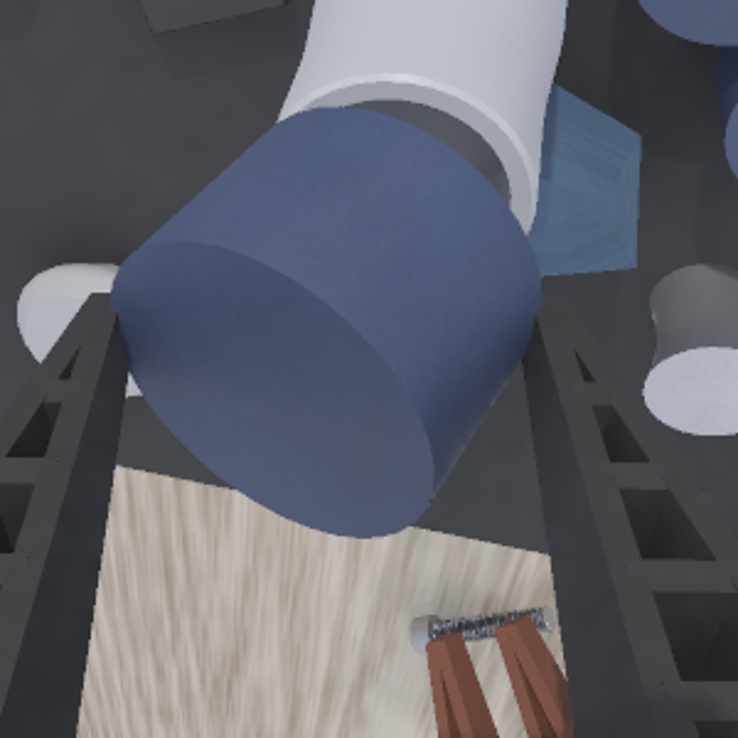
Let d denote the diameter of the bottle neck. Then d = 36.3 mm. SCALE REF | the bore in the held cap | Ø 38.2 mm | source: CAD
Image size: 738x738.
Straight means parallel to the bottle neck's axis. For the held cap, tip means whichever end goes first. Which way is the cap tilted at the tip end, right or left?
Right

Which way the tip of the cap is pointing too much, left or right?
It points too much to the right.

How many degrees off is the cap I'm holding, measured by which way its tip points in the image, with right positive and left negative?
20°

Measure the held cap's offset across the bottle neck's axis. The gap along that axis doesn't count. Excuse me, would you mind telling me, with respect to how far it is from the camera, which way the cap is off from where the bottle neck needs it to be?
Too far from the camera

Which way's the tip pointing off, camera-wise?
Toward the camera.
